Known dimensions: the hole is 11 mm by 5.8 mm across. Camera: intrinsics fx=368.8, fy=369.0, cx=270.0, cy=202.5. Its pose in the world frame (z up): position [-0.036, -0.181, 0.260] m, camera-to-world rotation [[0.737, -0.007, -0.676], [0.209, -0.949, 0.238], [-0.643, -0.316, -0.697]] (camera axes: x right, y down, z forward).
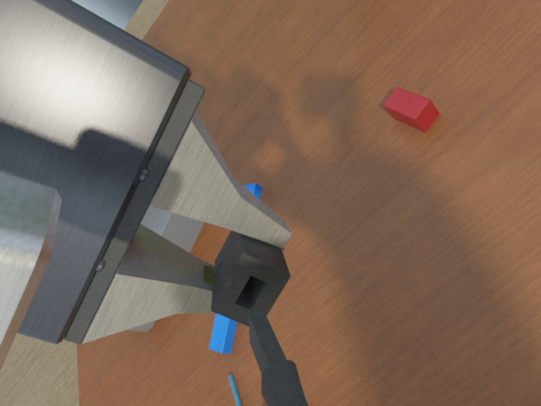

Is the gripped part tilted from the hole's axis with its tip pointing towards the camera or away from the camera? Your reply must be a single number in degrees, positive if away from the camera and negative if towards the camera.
-8

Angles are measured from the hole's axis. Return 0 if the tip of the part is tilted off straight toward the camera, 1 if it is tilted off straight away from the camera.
0

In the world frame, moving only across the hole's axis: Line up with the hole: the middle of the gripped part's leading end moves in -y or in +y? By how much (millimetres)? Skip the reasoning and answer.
1.0 mm +y
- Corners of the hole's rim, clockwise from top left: (250, 275), (266, 282), (250, 310), (234, 303)
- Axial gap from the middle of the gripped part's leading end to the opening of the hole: 15.4 mm

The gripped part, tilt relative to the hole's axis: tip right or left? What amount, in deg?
11° left

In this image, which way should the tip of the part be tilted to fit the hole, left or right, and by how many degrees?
Right, 11 degrees
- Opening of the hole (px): (250, 293)

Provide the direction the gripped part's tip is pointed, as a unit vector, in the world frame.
[-0.81, 0.51, -0.28]

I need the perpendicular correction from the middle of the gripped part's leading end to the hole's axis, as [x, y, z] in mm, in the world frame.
[-0.2, 1.0, 1.2]

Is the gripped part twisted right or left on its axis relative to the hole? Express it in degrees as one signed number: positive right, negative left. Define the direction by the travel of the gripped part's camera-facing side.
-30

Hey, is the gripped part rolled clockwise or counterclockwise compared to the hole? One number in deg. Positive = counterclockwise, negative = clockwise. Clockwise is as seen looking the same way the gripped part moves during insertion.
30
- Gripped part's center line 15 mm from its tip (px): (273, 367)
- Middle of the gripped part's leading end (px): (256, 326)

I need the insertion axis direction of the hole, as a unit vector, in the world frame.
[-0.72, 0.48, -0.50]

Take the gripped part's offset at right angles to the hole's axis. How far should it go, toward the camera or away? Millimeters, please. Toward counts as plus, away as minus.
+1.4 mm
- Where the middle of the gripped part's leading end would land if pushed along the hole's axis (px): (253, 296)
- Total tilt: 14°
